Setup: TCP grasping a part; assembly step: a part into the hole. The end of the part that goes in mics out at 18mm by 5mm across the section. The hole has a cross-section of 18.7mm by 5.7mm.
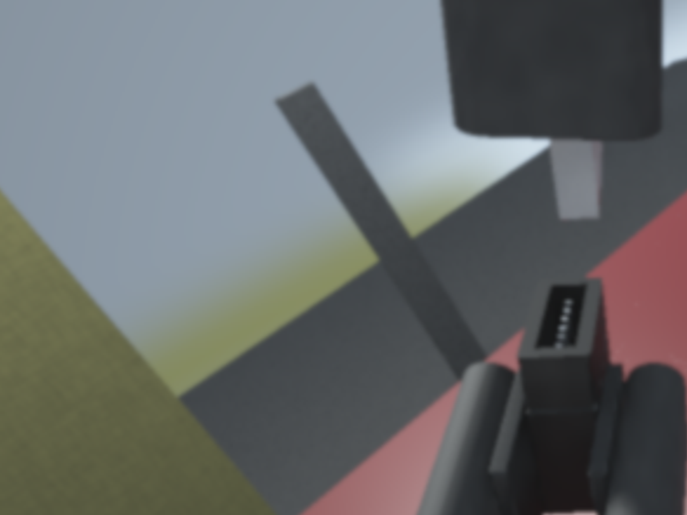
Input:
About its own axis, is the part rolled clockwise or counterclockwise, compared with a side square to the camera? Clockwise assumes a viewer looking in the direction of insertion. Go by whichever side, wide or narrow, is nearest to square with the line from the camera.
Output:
clockwise

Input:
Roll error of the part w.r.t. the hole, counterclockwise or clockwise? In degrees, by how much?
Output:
2.2 degrees counterclockwise

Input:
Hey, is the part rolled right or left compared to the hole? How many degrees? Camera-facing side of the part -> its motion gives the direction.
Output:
2.2 degrees right

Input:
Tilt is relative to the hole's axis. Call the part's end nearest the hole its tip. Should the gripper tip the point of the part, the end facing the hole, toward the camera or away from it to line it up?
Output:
Toward the camera

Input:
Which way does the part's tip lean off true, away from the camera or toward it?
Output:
Away

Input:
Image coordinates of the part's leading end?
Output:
(582, 182)

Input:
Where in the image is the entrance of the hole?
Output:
(562, 314)

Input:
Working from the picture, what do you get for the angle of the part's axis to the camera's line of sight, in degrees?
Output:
58.6

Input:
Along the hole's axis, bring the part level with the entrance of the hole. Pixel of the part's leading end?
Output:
(596, 307)

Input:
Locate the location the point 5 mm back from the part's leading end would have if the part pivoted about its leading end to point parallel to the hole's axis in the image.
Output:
(578, 147)
